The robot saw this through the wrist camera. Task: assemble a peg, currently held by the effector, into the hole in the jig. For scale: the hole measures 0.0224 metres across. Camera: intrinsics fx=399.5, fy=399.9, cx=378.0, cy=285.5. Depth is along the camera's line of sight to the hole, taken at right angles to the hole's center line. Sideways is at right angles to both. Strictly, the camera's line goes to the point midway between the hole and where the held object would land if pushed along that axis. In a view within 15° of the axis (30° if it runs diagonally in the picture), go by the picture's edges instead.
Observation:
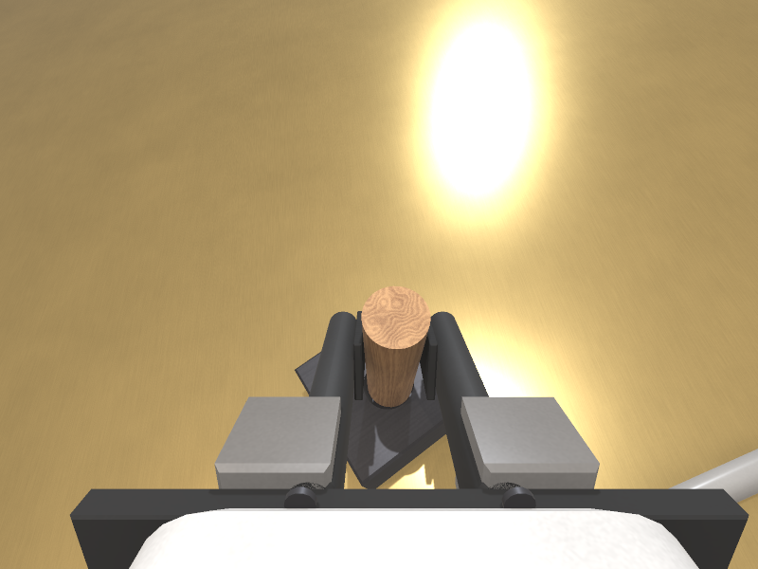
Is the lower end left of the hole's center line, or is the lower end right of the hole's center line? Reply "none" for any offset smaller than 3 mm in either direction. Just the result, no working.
none

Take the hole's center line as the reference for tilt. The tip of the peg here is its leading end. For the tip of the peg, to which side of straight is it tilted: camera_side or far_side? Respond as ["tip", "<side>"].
["tip", "far_side"]

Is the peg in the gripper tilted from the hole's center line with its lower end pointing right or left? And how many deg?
Left, 8°

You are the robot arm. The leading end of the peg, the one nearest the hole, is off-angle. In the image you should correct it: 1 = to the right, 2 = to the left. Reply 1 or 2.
1

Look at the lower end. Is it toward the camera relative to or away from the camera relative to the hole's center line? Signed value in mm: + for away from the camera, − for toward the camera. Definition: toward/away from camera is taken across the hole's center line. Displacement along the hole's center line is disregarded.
-1.3

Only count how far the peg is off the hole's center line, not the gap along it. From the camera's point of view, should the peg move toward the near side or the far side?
Toward the far side.

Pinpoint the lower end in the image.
[389, 384]

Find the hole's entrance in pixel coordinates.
[388, 383]

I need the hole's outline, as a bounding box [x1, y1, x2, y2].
[363, 358, 414, 409]

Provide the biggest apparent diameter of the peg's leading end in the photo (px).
45 px

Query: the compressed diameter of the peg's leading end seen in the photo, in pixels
44 px

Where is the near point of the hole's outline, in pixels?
[399, 406]

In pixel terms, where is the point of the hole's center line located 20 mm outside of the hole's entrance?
[381, 367]

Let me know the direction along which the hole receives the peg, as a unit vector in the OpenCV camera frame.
[0.16, 0.51, 0.84]

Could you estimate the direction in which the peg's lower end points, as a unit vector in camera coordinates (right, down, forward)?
[0.00, 0.49, 0.87]

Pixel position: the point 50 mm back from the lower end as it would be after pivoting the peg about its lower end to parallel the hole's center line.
[368, 337]

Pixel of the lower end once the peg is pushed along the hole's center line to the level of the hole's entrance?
[390, 385]
